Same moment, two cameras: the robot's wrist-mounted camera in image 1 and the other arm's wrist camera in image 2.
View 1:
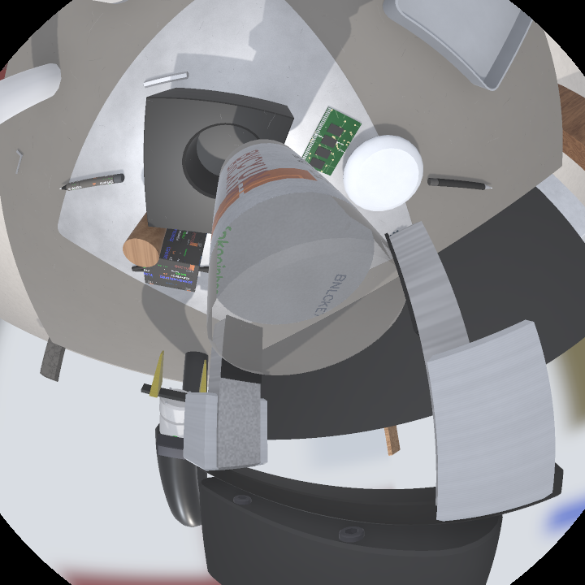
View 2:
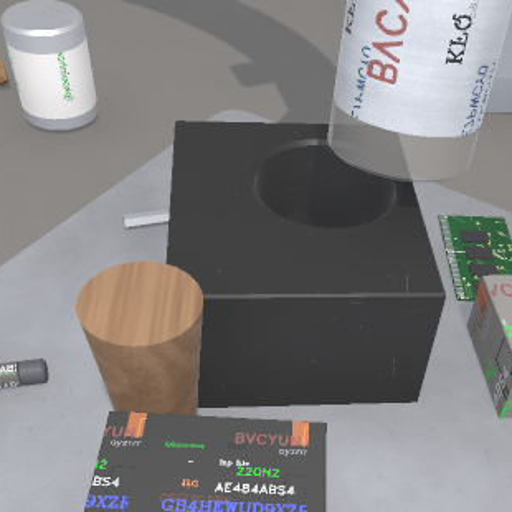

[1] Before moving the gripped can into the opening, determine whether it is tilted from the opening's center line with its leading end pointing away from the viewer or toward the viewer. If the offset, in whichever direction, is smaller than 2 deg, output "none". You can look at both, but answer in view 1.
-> away

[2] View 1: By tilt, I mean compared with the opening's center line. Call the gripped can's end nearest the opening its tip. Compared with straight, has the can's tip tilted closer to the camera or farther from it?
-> Farther from the camera.

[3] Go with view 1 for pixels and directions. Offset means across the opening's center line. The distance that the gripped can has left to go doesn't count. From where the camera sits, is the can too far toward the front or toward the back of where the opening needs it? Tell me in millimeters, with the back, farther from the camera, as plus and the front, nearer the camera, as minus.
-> +1.9 mm
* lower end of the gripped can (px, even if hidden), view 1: (262, 179)
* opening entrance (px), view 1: (224, 164)
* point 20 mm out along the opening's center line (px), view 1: (220, 175)
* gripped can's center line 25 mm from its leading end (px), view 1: (266, 191)
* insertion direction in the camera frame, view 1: [-0.09, -0.82, 0.56]
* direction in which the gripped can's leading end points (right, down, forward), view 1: [-0.22, -0.72, 0.66]
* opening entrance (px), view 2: (326, 180)
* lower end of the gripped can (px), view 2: (397, 153)
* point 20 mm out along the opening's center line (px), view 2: (329, 138)
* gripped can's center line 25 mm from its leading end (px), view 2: (410, 93)
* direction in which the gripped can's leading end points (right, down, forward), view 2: [-0.14, 0.76, 0.63]
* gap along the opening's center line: 13.9 mm
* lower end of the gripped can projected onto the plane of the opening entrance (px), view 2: (393, 181)
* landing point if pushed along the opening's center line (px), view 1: (262, 171)

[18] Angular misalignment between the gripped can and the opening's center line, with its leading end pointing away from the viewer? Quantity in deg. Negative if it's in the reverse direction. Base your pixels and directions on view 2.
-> -11

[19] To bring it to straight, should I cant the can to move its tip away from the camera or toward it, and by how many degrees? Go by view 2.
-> Tip away from the camera, 11°
